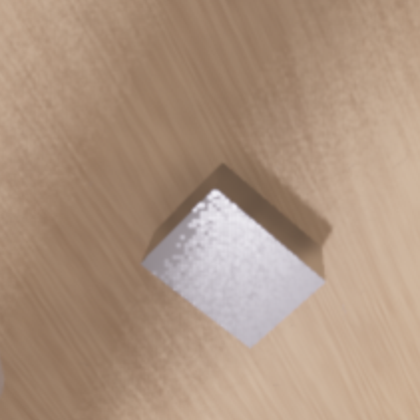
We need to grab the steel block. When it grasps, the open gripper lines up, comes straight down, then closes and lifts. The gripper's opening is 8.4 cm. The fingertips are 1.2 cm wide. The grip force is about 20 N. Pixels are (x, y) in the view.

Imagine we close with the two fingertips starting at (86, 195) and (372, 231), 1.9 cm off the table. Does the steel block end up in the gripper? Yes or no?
No
